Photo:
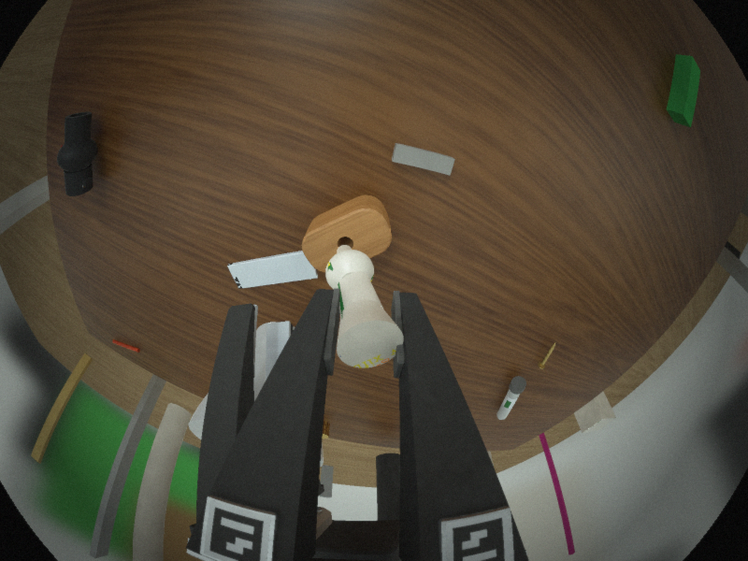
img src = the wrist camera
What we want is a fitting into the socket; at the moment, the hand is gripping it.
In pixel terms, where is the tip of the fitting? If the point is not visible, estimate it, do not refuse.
(344, 251)
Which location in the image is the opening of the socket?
(345, 244)
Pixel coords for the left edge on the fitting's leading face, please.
(337, 250)
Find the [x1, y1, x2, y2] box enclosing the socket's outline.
[337, 236, 353, 251]
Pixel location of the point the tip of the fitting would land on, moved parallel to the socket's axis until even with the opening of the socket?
(344, 247)
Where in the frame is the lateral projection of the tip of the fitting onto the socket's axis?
(344, 248)
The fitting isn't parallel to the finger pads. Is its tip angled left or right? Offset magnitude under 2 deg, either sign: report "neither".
Left
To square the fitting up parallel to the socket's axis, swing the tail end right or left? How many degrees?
Left, 11 deg
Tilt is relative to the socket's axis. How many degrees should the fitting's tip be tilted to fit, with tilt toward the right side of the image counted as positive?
11°
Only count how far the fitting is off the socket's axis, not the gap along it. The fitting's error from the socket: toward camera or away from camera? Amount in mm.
Away from camera, 2.2 mm.
